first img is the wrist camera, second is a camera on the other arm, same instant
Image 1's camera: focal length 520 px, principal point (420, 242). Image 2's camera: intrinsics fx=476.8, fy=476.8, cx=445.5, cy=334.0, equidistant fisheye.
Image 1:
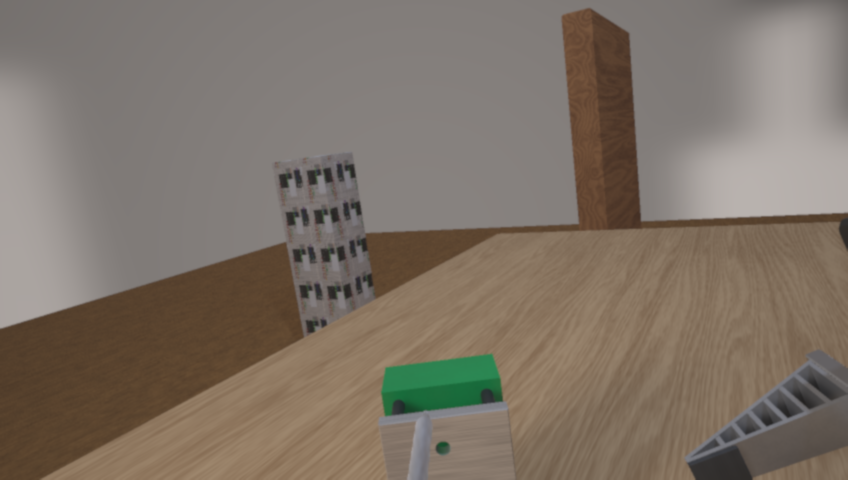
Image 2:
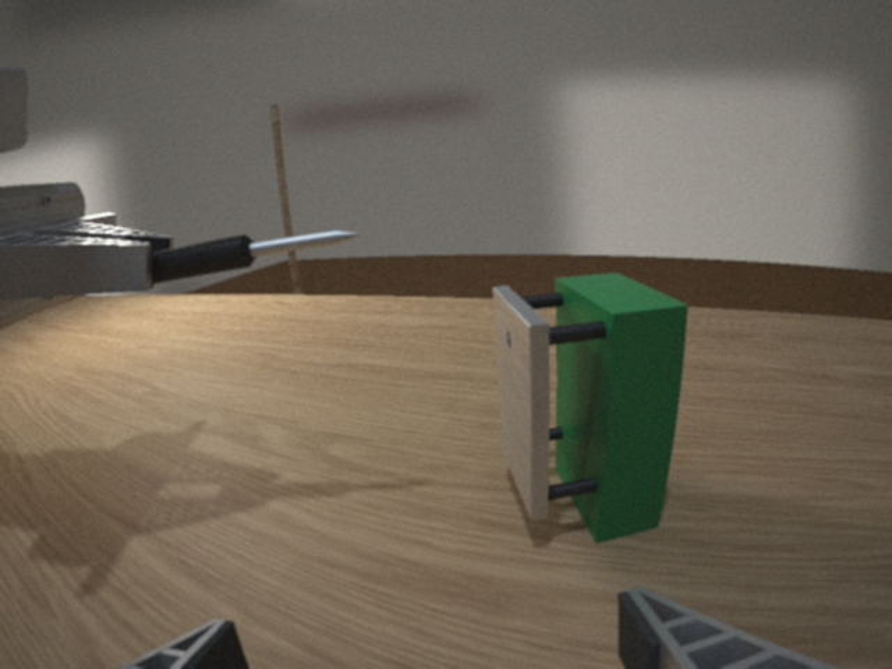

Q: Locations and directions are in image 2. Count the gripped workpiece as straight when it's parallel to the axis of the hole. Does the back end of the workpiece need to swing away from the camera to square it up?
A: No
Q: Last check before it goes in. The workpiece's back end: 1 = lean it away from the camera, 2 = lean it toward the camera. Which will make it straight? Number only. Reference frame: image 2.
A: 2
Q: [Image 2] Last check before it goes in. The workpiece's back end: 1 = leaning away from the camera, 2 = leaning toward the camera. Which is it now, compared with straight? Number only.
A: 1
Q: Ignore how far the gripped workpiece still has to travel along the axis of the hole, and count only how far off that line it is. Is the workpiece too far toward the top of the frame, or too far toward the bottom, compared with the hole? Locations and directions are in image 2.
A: Too far toward the top
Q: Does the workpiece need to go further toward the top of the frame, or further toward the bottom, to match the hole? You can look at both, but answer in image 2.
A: Further toward the bottom
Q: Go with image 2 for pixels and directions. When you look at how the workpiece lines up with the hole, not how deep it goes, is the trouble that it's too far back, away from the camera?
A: No
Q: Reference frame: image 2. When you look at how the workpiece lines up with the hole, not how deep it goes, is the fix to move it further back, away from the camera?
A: Yes
